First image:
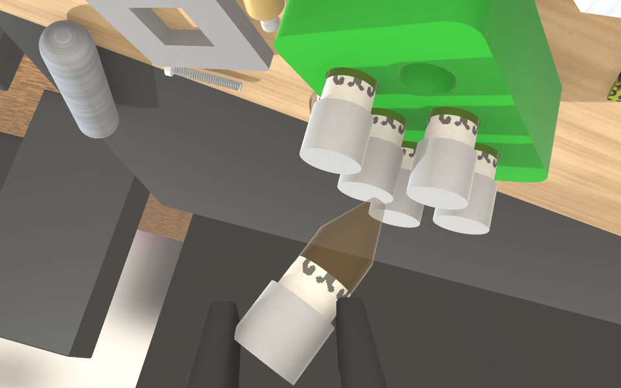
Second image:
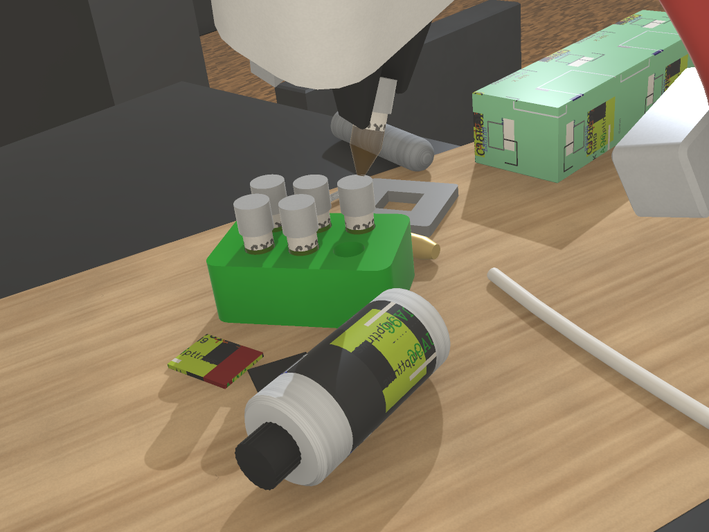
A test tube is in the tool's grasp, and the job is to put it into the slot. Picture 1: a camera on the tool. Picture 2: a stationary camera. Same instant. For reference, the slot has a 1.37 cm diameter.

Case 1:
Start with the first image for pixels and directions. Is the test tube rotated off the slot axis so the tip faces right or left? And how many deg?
right, 21.8°

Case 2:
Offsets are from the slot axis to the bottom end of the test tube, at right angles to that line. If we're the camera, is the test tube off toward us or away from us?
toward us

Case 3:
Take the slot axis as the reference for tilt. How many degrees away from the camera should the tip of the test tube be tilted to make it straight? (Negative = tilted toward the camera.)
-2.1°

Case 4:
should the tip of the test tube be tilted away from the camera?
no
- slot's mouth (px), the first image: (427, 79)
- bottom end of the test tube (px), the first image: (379, 202)
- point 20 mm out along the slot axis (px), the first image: (409, 156)
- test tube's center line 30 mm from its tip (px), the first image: (290, 320)
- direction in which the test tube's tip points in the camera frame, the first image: [0.60, -0.76, 0.24]
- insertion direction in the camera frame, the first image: [0.26, -0.93, 0.27]
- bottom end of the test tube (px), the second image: (360, 175)
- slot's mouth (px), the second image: (348, 249)
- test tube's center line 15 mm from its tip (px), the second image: (367, 138)
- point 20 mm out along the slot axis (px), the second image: (343, 207)
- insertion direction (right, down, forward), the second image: [0.11, 0.86, 0.49]
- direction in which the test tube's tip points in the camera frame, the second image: [-0.17, 0.95, 0.25]
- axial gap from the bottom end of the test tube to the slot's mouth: 34.4 mm
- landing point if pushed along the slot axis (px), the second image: (369, 249)
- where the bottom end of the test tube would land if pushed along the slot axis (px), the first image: (414, 57)
